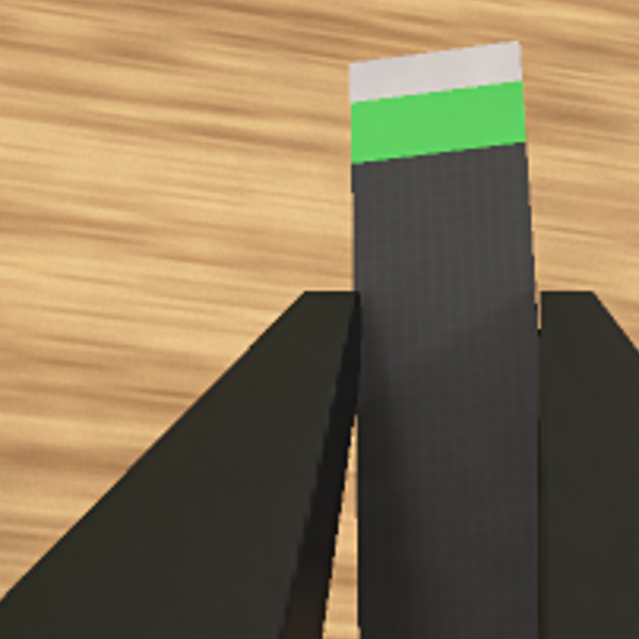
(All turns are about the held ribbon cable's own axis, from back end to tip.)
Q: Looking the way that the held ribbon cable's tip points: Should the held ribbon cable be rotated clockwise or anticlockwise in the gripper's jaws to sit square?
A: clockwise
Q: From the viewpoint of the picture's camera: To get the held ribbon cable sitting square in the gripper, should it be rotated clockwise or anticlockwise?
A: clockwise
